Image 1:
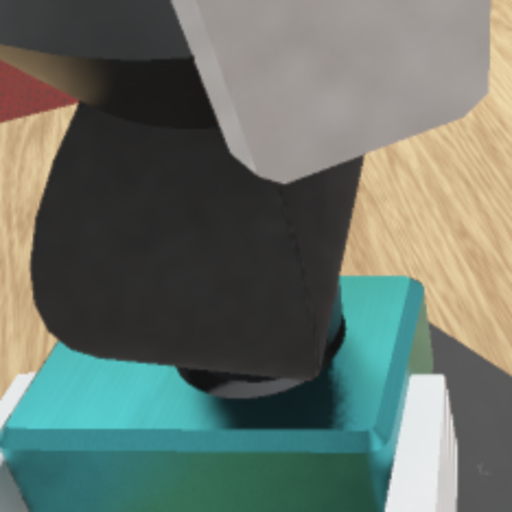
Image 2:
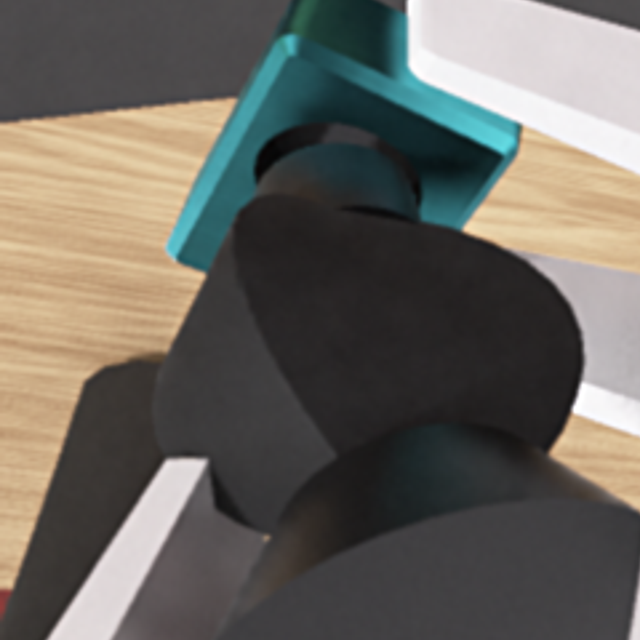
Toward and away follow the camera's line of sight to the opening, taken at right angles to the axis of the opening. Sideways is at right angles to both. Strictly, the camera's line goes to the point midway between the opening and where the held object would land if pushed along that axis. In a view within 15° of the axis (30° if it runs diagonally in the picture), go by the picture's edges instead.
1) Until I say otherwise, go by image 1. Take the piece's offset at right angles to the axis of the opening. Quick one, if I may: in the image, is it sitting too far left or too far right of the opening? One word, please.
right
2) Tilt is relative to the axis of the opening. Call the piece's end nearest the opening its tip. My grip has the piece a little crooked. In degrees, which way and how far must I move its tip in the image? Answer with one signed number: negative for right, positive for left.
-2°
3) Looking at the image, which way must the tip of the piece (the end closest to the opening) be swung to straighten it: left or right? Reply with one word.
right
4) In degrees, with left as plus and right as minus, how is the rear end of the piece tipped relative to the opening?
-2°
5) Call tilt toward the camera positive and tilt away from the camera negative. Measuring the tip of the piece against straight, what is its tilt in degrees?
-21°
